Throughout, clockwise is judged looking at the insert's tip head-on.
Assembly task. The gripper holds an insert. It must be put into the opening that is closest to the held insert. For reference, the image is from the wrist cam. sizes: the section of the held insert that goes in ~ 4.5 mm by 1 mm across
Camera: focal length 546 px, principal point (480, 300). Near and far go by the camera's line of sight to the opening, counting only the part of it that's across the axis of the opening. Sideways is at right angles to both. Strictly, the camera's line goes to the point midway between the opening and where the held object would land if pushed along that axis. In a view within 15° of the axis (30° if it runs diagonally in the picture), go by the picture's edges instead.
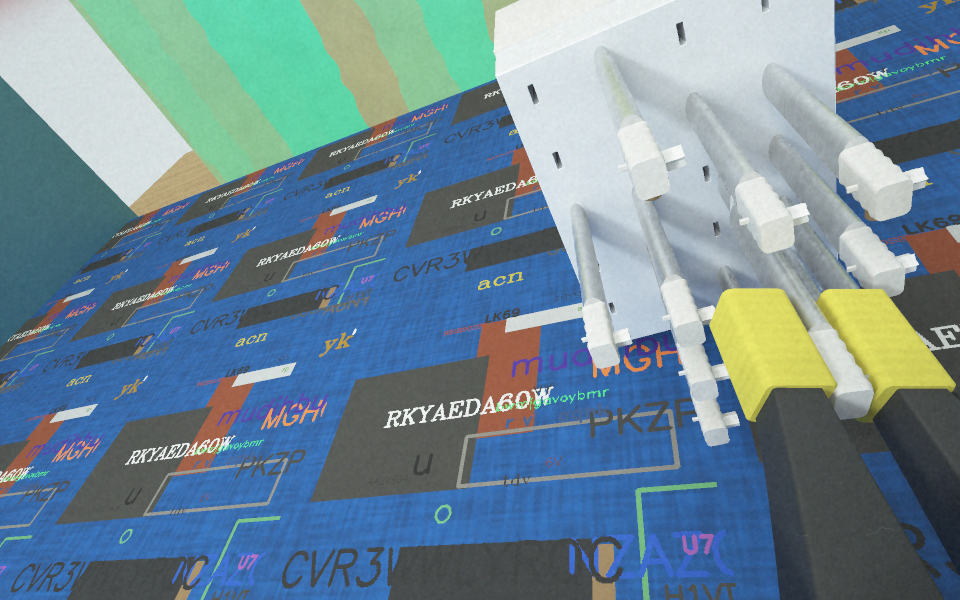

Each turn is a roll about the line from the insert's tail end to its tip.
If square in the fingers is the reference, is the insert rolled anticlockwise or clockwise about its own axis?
Clockwise
